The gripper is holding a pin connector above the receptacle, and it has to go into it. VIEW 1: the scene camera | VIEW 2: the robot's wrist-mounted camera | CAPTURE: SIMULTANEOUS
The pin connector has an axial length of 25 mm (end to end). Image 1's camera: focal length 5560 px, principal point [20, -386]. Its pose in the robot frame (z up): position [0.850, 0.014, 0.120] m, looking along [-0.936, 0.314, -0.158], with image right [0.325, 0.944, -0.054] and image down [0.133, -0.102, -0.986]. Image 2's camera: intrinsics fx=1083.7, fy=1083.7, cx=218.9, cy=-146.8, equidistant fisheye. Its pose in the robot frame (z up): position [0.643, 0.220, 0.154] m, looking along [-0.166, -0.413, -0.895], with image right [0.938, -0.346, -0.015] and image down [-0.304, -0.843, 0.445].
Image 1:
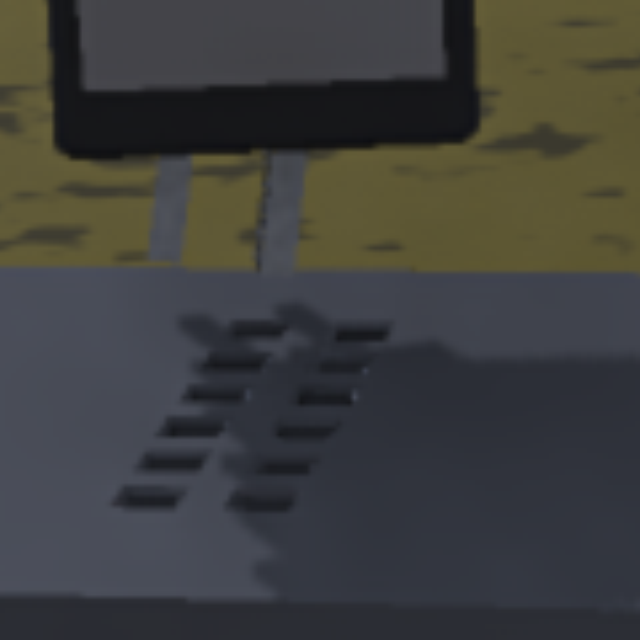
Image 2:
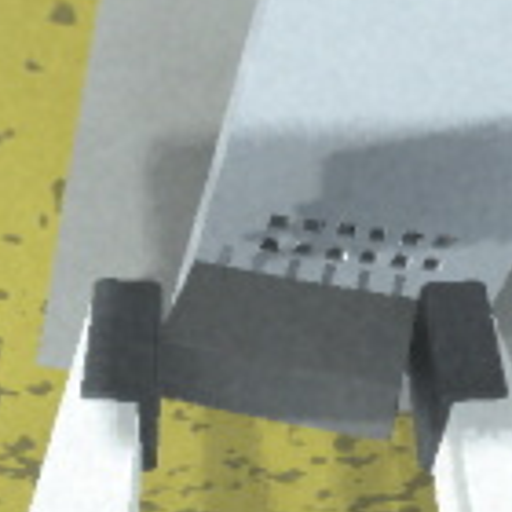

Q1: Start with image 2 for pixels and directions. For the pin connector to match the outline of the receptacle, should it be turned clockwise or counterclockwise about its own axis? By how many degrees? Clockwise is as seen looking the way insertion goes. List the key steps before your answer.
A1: Across its leading end, its midline runs from [222, 262] to [403, 293]
Matched to the receptacle, that would run from [224, 249] to [399, 306]
So it's rolled about 11° counterclockwise
Answer: Clockwise, 11 deg

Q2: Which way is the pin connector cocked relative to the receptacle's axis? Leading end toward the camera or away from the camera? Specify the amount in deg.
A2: Away, 11 deg

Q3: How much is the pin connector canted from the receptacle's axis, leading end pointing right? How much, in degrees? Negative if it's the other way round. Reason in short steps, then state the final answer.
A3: Leading end at [311, 278]
20 mm back along its center line: [282, 369]
If it were straight, that would be at [318, 388]
The difference has a component of 33.7 px left
At about 7.61 px/mm, that's 33.7 / 7.61 = 4.4 mm
Its rear end leans asin(4.4 / 20) = 13° that way, so its leading end points right
Answer: 13
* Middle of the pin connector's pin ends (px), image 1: [218, 260]
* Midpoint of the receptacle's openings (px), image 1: [259, 410]
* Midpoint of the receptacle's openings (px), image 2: [357, 245]
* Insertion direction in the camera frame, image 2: [0.01, -0.45, 0.90]
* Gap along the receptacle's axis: 5.2 mm
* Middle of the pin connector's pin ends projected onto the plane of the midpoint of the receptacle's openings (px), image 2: [310, 252]
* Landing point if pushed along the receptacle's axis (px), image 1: [224, 367]

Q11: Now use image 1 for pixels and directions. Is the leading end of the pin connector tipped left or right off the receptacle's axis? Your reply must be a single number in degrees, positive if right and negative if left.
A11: -9
